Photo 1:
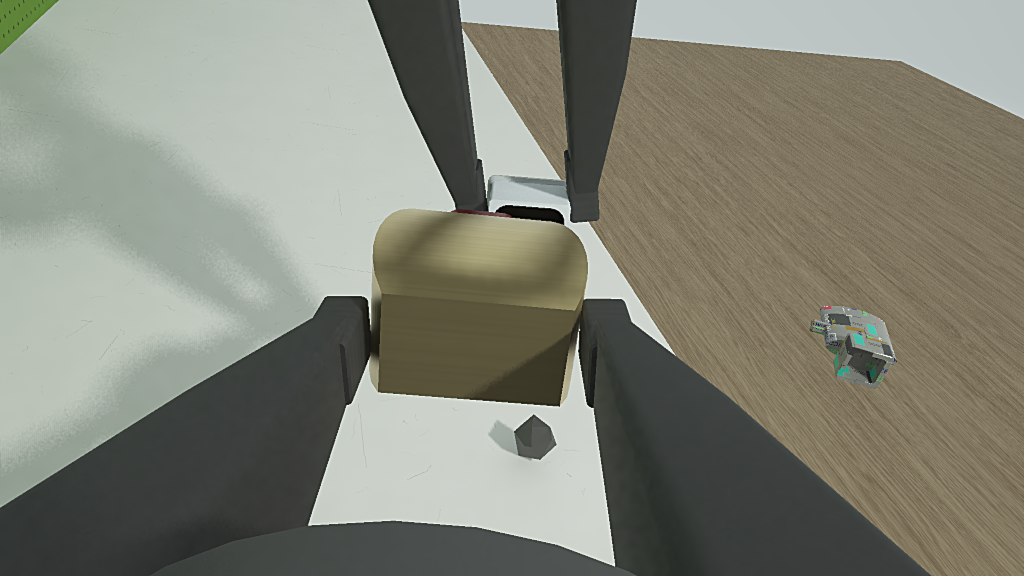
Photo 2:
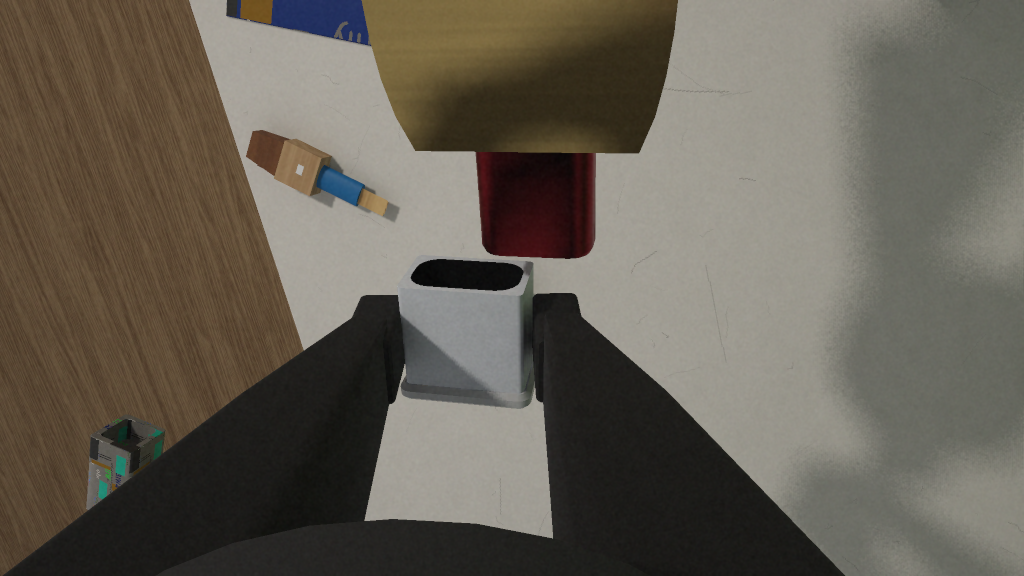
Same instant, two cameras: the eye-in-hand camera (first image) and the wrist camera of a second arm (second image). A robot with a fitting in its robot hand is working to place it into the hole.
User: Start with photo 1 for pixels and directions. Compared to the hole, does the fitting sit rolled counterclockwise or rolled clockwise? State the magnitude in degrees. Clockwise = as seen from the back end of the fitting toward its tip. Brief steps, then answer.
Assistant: Across its tip, its midline runs from [446, 225] to [513, 232]
Matched to the hole, that would run from [446, 226] to [513, 231]
So it's rolled about 2° clockwise
So: 2 degrees clockwise

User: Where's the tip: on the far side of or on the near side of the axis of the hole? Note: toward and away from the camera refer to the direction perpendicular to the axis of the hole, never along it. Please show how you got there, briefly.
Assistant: Photo 1: tip at [480, 228], hole at [528, 226]
Photo 2: tip at [538, 245], hole at [467, 274]
Let g be the gap along the axis, d the offset away from photo 1's camera, and s the offset to the right in photo 1
s ≈ -15.6 mm
In photo 1 it looks 0.1 mm out along the axis: 0.31 g + 0.94 d + 0.1 s = 0.1
In photo 2 it looks 5.2 mm out along the axis: 0.9 g + 0.43 d + 0.1 s = 5.2
Solving: g = 7.9 mm, d = -0.8 mm
So: Near side

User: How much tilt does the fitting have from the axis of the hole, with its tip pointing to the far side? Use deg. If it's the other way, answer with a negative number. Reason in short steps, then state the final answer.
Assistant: Tip at [480, 228]
50 mm back along its center line: [477, 291]
If it were straight, that would be at [471, 290]
The difference has a component of 0.1 px to the far side
At about 3.6 px/mm, that's 0.1 / 3.6 = 0.0 mm
Its back end leans asin(0.0 / 50) = 0° that way
So: 0

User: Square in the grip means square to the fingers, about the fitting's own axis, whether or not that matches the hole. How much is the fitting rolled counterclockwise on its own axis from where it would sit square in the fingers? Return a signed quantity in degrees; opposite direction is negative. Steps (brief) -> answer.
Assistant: Across its tip, its midline runs from [446, 225] to [513, 232]
Square in the fingers, that would run from [446, 228] to [514, 228]
So it's rolled about 6° clockwise
So: -6
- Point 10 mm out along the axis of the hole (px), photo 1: [528, 236]
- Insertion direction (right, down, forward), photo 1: [0.01, -0.39, 0.92]
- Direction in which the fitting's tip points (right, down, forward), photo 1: [-0.03, -0.39, 0.92]
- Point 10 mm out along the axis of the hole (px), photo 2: [465, 231]
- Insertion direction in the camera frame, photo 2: [0.02, 0.89, 0.46]
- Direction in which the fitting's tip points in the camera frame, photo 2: [0.05, 0.89, 0.46]
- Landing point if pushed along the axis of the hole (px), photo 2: [538, 279]
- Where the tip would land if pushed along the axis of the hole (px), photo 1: [481, 221]

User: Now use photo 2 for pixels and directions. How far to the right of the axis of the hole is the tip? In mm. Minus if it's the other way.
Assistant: 15.2
